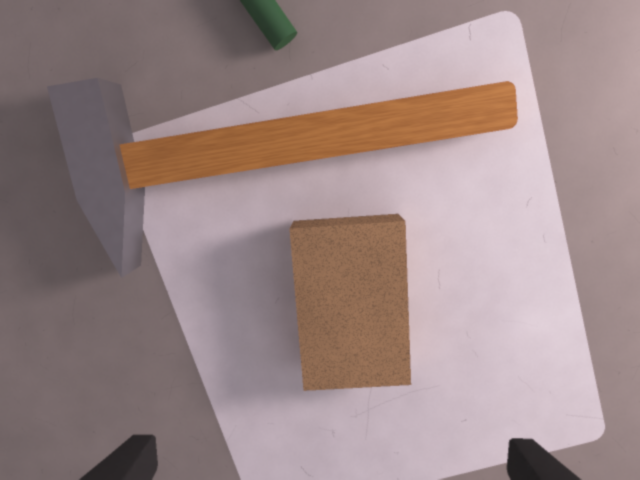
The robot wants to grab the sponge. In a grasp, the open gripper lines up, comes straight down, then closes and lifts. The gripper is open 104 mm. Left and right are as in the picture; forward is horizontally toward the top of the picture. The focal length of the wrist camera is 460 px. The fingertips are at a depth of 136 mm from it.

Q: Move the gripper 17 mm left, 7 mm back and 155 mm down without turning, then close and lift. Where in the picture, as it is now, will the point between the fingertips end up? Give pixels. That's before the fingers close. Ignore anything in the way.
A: (303, 300)

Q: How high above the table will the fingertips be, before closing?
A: 10 mm

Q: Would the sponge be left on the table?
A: Yes

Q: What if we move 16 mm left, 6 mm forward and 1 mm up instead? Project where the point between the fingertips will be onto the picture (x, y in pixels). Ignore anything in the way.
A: (276, 437)
